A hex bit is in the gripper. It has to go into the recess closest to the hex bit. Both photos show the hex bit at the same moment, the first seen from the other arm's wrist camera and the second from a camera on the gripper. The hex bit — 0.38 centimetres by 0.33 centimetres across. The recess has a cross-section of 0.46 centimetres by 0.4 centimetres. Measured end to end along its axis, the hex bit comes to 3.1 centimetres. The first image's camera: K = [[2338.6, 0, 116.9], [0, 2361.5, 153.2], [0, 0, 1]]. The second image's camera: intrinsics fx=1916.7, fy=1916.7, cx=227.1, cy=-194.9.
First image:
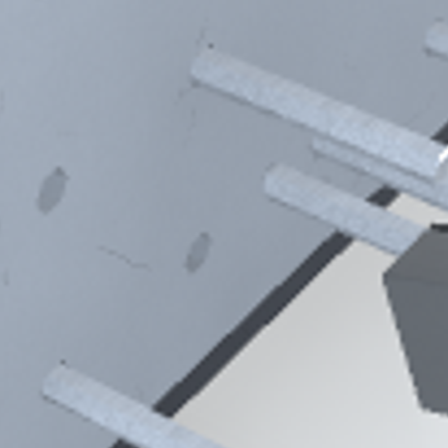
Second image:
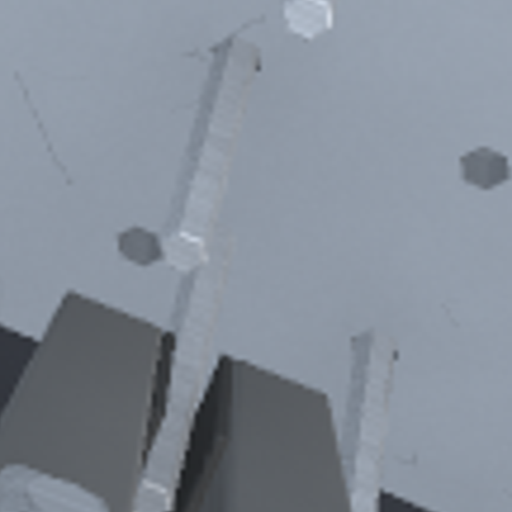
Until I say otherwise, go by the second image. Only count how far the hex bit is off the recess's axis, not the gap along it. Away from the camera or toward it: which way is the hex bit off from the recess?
toward

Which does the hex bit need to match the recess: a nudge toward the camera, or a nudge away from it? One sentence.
It needs a nudge away from the camera.

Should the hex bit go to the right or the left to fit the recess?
It should go to the left.

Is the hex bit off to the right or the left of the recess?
It's off to the right.
